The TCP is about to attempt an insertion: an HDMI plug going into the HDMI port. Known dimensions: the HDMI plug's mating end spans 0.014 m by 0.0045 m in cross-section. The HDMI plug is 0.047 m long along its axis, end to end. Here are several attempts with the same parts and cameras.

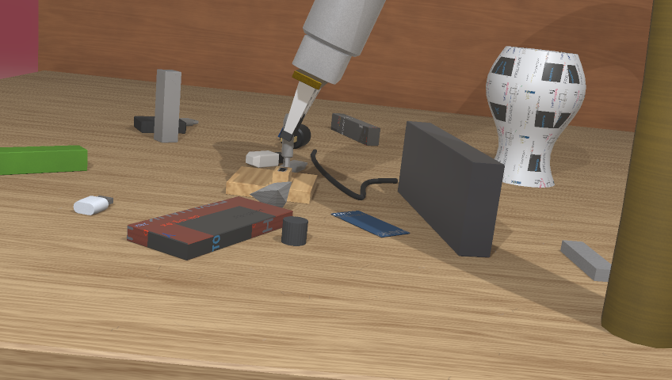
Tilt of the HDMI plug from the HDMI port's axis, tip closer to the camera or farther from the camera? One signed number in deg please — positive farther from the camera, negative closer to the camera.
-6
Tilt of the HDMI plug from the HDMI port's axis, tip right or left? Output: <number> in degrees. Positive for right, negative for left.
2
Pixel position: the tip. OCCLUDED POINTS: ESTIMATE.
[286, 166]
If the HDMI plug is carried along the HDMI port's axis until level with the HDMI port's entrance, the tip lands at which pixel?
[286, 169]
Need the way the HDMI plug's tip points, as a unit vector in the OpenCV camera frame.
[-0.06, 0.99, 0.14]

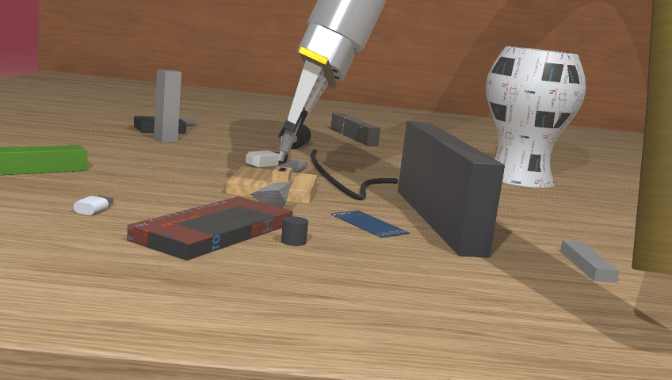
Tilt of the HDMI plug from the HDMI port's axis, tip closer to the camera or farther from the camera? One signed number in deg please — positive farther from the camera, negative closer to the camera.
-6
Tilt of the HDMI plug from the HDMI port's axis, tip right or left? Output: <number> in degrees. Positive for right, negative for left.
-15
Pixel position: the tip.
[280, 160]
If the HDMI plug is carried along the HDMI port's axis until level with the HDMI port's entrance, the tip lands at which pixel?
[279, 169]
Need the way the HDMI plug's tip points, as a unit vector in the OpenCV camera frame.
[-0.34, 0.93, 0.11]

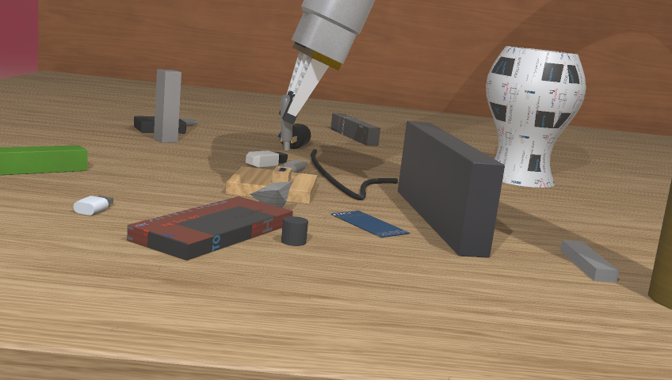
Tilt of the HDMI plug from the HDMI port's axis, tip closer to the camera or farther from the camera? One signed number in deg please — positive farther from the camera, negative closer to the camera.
11
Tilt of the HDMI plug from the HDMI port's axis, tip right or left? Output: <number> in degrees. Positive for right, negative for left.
5
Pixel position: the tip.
[286, 147]
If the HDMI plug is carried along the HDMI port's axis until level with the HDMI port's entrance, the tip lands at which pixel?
[284, 169]
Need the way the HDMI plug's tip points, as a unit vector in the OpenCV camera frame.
[-0.02, 0.91, 0.42]

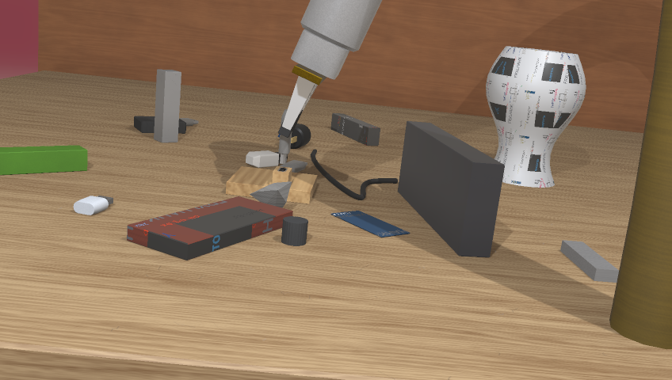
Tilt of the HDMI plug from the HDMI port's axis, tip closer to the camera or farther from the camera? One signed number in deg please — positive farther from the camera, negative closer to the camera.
0
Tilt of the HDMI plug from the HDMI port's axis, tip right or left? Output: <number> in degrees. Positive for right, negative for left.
0
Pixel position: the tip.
[283, 162]
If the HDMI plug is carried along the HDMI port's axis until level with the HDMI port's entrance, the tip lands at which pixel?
[282, 169]
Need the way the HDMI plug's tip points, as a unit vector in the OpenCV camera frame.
[-0.10, 0.97, 0.24]
